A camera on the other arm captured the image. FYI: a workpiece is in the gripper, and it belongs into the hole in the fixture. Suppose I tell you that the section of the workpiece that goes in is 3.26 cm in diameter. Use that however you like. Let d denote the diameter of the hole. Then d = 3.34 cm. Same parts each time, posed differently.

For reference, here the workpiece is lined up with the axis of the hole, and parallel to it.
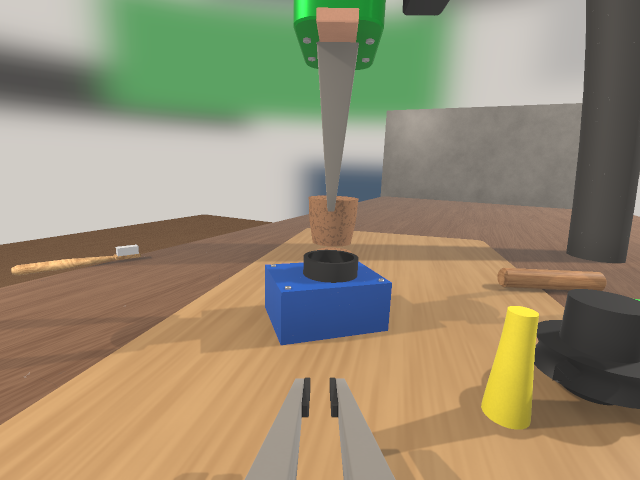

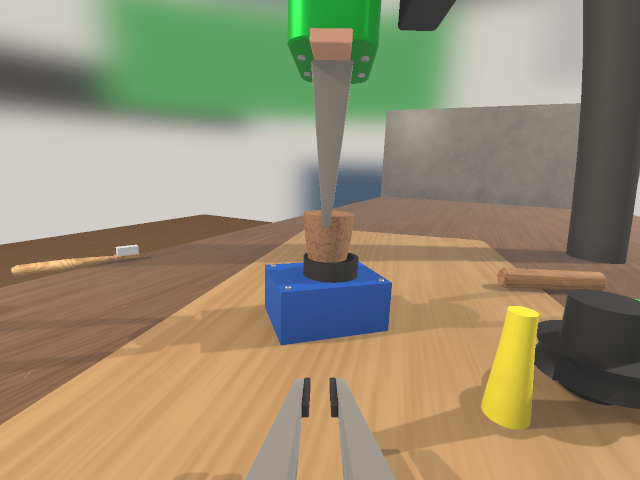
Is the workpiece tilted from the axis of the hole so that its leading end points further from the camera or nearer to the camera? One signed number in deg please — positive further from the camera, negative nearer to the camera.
0
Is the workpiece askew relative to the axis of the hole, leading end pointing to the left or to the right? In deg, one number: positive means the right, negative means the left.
0

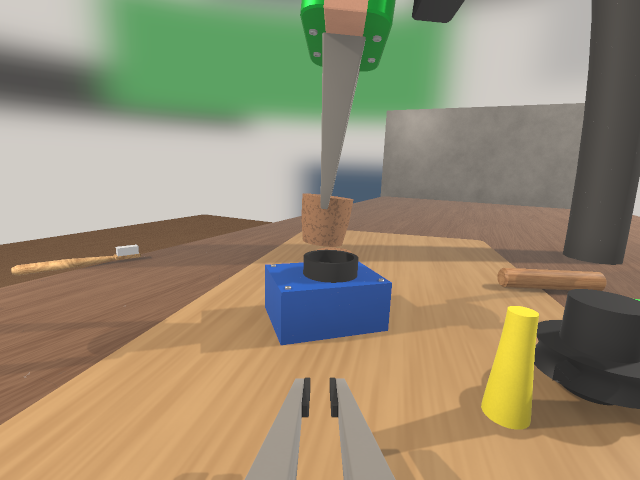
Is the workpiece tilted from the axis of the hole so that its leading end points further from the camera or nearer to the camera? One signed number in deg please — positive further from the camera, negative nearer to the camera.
-2
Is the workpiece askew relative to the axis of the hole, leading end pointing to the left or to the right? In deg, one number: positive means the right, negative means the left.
-5

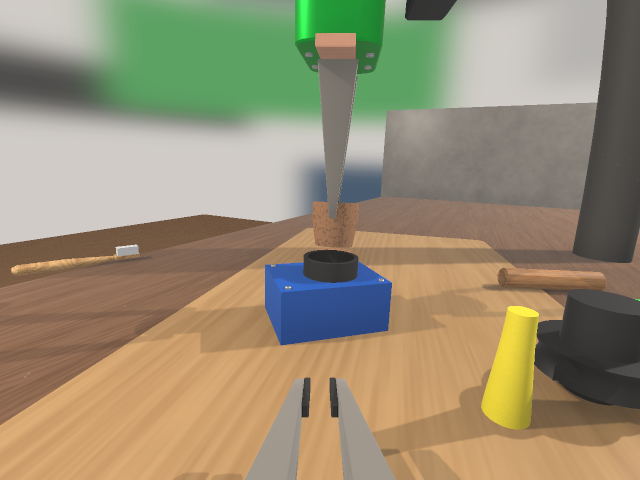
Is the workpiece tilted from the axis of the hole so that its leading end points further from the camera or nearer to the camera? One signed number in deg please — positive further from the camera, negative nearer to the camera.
-7
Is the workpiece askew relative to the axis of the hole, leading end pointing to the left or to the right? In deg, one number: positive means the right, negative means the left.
0

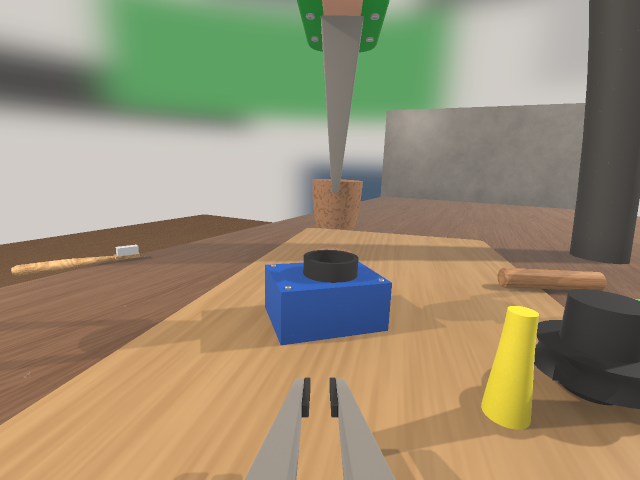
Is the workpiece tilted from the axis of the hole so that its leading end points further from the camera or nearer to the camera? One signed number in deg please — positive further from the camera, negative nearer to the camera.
0
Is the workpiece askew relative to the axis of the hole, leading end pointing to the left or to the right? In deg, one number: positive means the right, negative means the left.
0

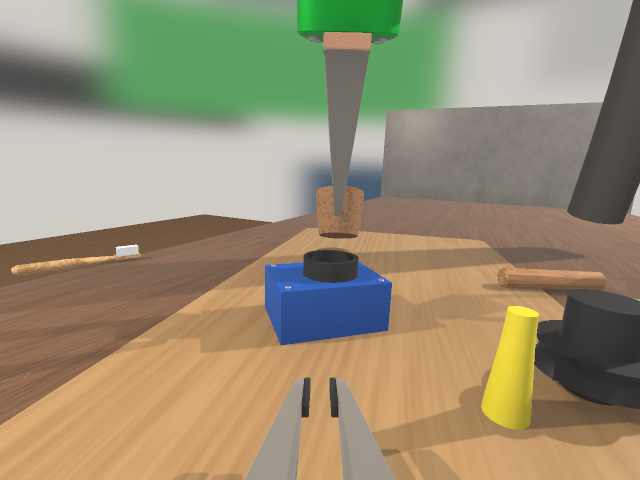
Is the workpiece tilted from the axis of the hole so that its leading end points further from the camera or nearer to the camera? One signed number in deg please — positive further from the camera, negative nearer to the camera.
-20
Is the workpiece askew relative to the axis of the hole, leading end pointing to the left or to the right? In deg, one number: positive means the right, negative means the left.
0

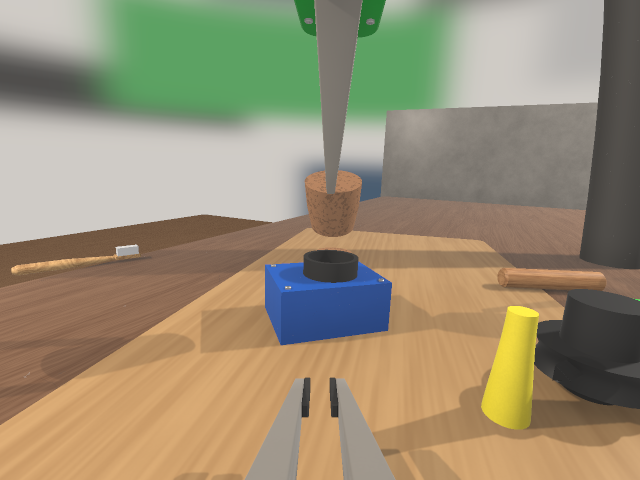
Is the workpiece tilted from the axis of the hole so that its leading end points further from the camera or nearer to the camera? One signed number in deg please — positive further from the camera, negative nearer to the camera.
+21
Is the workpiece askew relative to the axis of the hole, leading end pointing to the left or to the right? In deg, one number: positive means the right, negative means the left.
+1

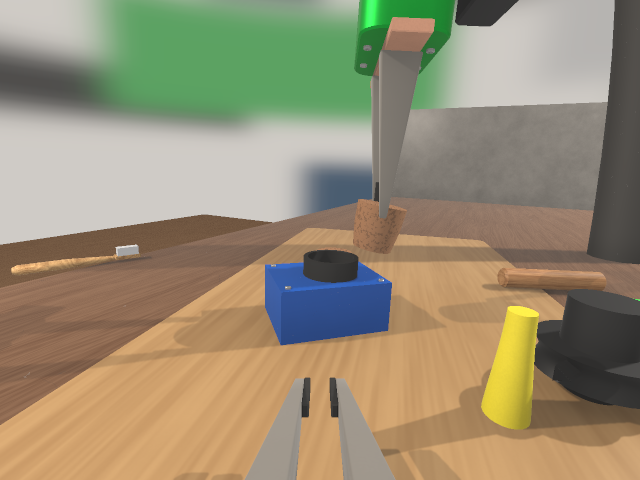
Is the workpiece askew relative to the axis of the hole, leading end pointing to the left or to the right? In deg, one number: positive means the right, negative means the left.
-10
